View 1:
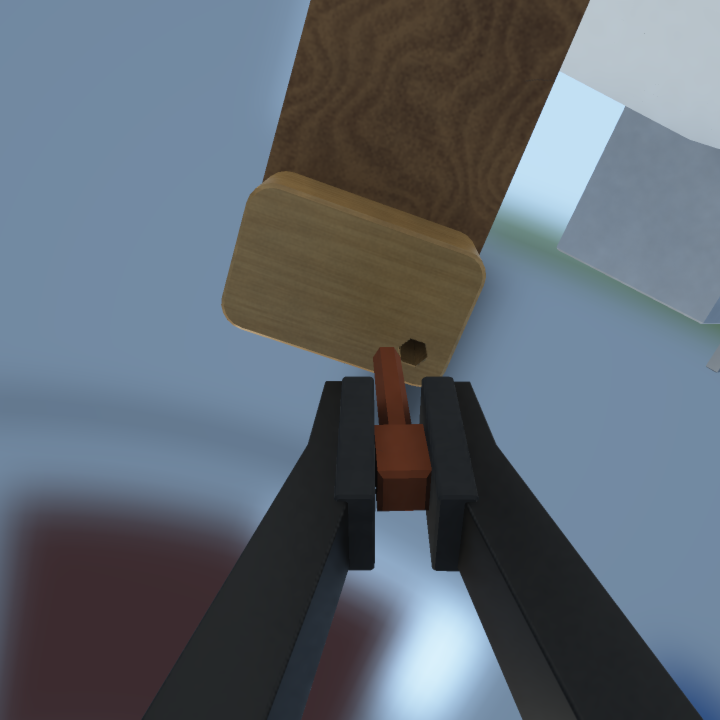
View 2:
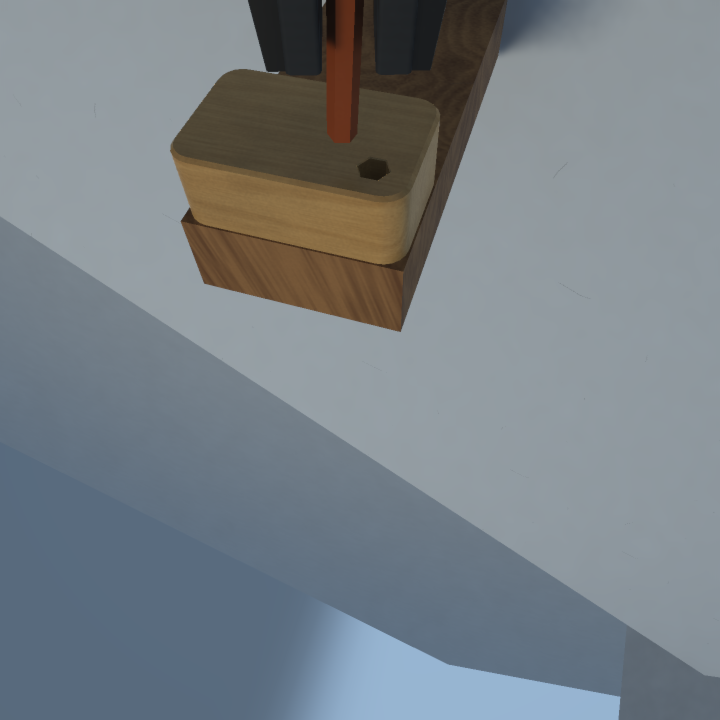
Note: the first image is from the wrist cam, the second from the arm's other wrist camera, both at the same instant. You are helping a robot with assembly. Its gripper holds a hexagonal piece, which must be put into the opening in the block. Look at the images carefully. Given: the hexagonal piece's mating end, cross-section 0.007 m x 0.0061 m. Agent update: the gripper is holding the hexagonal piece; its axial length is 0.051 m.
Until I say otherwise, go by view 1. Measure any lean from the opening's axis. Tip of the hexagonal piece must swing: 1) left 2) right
2
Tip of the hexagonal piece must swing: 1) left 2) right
2
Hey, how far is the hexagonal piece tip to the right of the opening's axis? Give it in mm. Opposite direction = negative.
-7.0
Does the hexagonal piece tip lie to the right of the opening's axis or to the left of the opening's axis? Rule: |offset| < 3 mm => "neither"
Left
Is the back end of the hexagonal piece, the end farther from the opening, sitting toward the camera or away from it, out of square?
Away from it
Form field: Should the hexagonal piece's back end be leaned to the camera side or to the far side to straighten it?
The back end should be leaned 5° to the camera side.
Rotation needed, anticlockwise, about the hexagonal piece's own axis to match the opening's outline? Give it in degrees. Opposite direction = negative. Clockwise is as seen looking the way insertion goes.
-19
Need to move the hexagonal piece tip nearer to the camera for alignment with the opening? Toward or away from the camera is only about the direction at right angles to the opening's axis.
No
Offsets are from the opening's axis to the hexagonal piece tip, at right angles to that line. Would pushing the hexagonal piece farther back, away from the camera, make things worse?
No
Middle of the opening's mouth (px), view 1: [413, 352]
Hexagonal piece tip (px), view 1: [386, 356]
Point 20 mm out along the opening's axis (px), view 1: [415, 386]
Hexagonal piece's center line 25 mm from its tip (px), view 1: [393, 412]
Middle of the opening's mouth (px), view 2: [373, 168]
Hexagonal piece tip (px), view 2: [342, 134]
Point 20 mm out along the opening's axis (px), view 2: [372, 93]
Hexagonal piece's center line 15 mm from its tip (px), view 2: [343, 77]
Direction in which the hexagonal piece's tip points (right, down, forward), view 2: [-0.04, 0.46, 0.89]
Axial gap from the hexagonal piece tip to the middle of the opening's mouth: 8.2 mm
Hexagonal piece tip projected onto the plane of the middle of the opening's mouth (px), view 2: [343, 162]
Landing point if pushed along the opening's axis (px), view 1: [386, 344]
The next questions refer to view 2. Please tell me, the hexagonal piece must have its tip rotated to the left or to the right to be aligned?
To the right.
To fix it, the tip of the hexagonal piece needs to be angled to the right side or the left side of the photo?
It needs to be angled to the right side.
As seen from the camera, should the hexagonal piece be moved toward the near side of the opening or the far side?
near
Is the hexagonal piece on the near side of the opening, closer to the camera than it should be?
No
